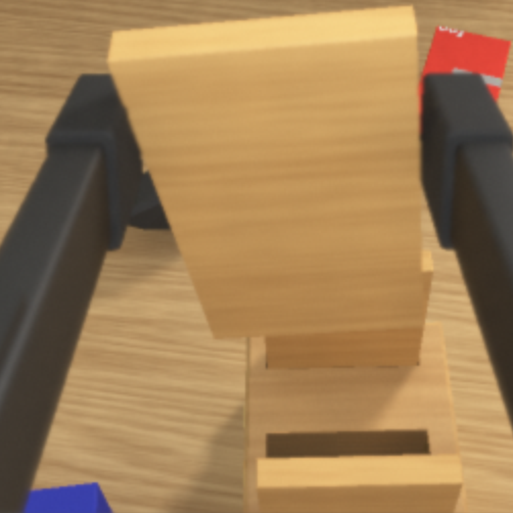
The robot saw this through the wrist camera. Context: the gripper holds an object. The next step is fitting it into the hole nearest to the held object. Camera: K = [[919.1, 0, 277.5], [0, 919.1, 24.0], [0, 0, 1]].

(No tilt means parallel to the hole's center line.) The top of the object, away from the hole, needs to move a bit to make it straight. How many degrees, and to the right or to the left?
5° to the right
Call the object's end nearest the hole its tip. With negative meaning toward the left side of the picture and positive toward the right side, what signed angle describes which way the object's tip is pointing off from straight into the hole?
+5°
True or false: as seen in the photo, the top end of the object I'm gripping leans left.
True
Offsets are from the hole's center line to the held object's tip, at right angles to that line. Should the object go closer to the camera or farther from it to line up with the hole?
Farther
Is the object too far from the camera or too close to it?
Too close to the camera, by 3.7 mm.
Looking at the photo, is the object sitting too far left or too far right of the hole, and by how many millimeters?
Too far left, 7.1 mm
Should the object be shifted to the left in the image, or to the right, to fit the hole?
It should be shifted to the right.
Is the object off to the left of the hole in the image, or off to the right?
It's off to the left.
